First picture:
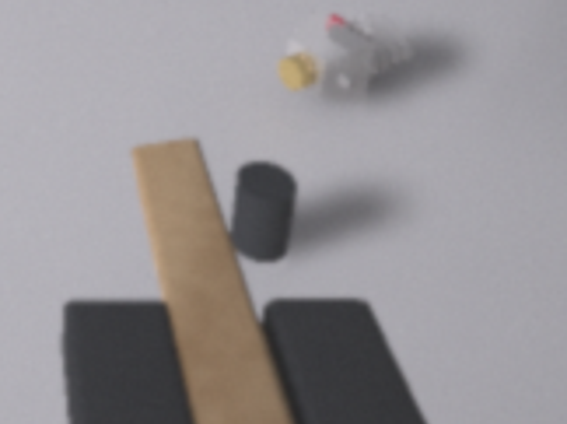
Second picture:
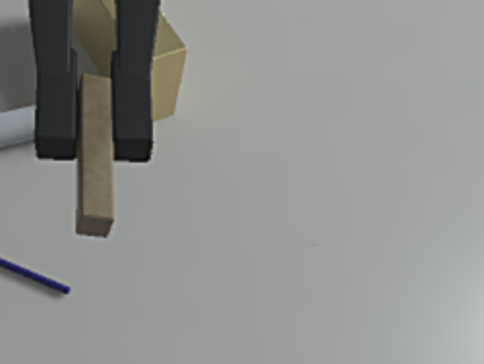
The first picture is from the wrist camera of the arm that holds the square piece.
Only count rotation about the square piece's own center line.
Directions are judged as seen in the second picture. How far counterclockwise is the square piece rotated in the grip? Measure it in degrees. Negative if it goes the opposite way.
-10
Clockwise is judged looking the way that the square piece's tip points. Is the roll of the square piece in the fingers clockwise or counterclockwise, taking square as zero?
Counterclockwise
